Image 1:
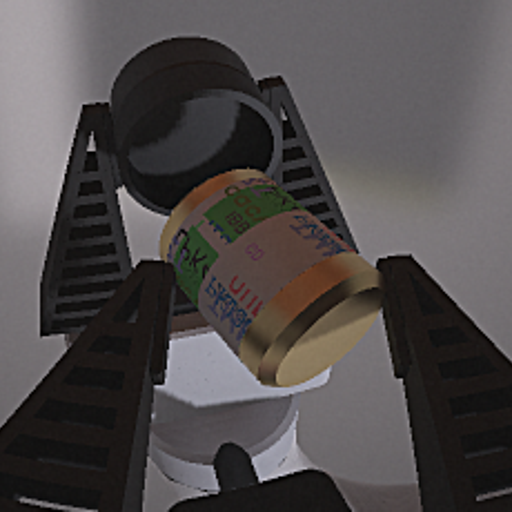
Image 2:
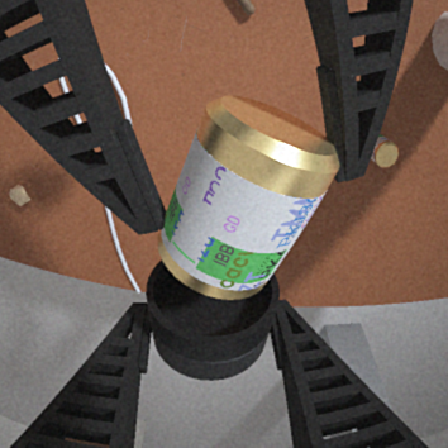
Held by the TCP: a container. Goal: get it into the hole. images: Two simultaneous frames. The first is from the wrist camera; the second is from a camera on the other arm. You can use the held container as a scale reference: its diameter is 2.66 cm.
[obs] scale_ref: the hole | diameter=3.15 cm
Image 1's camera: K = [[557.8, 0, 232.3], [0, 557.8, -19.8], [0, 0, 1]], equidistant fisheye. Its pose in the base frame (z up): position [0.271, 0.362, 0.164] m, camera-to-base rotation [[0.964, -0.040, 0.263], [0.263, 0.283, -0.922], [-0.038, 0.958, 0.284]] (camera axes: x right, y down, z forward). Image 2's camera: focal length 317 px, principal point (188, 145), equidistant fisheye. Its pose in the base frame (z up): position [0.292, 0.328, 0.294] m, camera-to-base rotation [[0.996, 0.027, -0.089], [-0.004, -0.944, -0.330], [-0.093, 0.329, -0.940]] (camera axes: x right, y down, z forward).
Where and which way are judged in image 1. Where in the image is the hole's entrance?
(202, 159)
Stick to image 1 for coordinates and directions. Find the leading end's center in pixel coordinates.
(214, 219)
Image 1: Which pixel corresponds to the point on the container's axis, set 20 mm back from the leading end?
(277, 285)
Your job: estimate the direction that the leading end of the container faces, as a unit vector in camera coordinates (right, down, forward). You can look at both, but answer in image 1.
[-0.56, -0.31, 0.77]
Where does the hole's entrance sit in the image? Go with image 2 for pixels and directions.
(213, 286)
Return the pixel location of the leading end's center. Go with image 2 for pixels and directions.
(211, 258)
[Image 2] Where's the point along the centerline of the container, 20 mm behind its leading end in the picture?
(248, 187)
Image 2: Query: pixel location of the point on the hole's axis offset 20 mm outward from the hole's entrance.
(216, 229)
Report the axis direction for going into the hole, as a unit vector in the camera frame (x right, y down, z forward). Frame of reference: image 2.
[0.01, 0.91, 0.41]
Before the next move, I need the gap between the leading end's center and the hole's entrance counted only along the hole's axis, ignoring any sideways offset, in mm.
14.3 mm
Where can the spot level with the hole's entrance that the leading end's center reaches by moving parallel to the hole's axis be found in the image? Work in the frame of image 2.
(209, 296)
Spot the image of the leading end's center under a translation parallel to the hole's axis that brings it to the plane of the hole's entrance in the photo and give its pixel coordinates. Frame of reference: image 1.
(198, 172)
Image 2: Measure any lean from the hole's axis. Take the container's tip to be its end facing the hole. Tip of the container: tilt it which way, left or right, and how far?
19° to the right
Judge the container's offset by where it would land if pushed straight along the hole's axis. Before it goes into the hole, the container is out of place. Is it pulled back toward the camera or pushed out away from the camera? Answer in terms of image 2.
Pulled back
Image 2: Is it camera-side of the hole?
Yes.
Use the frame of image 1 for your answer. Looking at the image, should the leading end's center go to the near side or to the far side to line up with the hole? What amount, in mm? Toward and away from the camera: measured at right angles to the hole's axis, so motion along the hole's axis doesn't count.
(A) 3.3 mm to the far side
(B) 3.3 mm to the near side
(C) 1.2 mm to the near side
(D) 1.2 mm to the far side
B
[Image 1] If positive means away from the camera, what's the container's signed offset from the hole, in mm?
+3.3 mm
